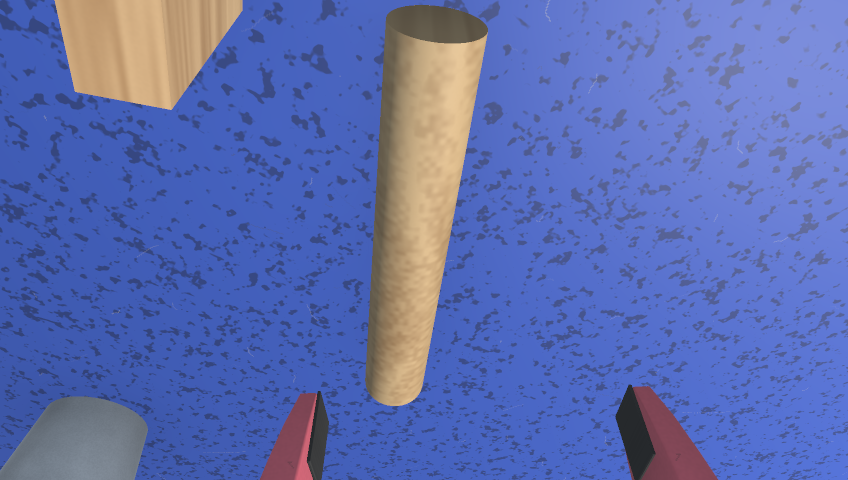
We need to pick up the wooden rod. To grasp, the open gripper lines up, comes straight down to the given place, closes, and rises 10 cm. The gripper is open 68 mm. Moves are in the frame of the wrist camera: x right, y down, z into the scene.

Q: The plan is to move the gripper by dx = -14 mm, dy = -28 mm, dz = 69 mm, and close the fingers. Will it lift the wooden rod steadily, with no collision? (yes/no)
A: no

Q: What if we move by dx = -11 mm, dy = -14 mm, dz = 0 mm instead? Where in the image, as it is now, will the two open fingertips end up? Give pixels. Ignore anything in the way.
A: (277, 345) and (573, 339)

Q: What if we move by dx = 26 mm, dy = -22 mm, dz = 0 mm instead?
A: (436, 313) and (732, 306)

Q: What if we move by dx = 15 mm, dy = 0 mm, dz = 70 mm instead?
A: (401, 346) and (589, 342)
